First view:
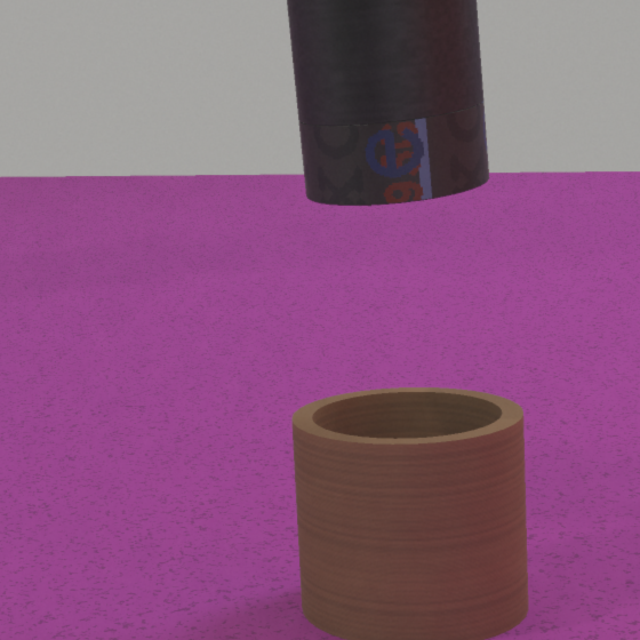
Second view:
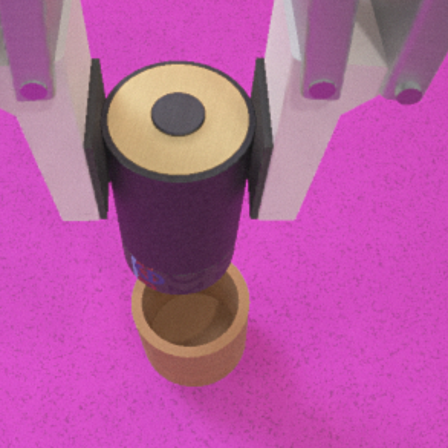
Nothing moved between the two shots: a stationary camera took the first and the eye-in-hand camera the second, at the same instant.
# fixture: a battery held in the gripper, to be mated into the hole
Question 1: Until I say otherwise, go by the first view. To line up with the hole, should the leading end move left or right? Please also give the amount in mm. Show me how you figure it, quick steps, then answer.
Leading end at [396, 188], hole at [405, 413]
Gap along the axis ≈ 42.4 mm
Pushed straight in, it lands at [405, 412]
Its miss has a component of 0.0 px right
Scale that way ≈ 5.44 px/mm
Offset = 0.0 / 5.44 = 0.0 mm
=> 0.0 mm

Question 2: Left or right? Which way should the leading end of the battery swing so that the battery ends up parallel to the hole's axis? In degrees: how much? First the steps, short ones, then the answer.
Leading end at [396, 188]
30 mm back along its center line: [382, 23]
If it were straight, that would be at [390, 22]
The difference has a component of 7.6 px left
At about 5.7 px/mm, that's 7.6 / 5.7 = 1.3 mm
Its top leans asin(1.3 / 30) = 2° that way, so its leading end points right
=> Left, 2°

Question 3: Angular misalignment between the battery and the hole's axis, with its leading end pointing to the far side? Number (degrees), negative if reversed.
3
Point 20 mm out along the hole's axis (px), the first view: [401, 309]
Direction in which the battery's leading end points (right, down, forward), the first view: [0.14, 0.96, 0.24]
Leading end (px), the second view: [178, 243]
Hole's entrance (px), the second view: [190, 300]
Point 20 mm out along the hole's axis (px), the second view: [187, 276]
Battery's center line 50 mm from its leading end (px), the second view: [178, 145]
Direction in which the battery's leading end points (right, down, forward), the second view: [0.02, 0.31, 0.95]
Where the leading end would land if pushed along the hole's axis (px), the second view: [186, 300]

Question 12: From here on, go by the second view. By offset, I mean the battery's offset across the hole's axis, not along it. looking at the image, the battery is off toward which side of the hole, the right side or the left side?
the left side
